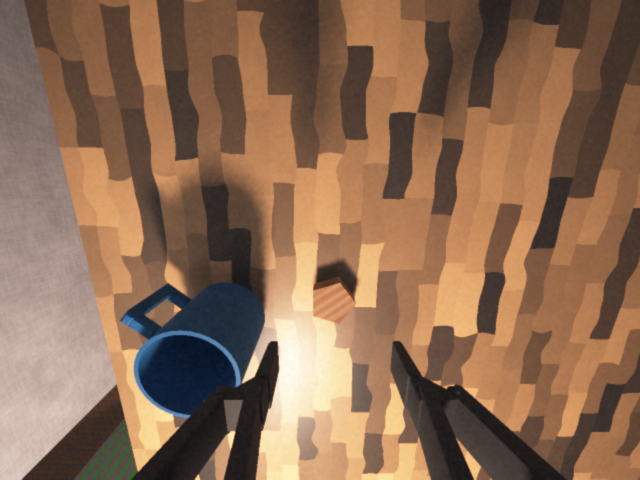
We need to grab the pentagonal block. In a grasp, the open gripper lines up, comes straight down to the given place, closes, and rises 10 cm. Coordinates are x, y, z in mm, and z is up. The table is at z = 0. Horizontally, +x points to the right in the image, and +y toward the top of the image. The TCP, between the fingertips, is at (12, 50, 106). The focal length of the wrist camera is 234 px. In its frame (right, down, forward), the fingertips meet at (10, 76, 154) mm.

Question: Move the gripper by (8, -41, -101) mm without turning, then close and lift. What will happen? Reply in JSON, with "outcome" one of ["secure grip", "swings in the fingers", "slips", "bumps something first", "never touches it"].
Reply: {"outcome": "slips"}
